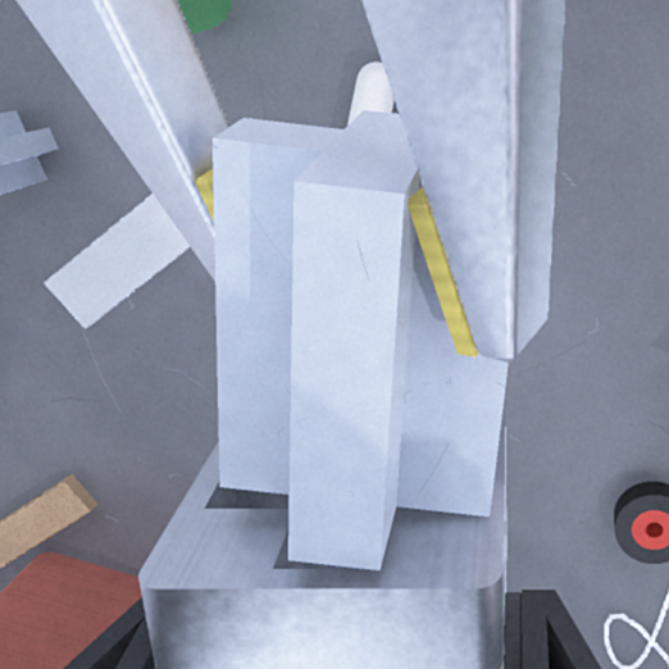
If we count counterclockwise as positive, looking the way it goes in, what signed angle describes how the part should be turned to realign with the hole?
2°

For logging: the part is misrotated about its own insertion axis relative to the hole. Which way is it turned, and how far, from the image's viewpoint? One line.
clockwise 2 degrees

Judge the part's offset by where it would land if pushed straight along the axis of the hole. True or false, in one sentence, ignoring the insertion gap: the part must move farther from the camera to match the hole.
True, it must move farther from the camera.

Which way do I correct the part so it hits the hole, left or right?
left

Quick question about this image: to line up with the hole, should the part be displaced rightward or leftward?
It should be displaced leftward.

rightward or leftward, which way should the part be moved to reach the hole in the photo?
leftward

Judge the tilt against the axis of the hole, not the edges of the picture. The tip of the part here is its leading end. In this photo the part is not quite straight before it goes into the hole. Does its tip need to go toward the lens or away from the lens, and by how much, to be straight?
Toward the lens, 3°

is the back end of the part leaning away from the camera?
no

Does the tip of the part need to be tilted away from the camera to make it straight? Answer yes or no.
no

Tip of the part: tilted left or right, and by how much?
Left by 6°

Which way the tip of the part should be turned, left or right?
It should be turned to the right.

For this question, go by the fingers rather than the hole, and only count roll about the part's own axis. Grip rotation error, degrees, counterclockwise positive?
+32°
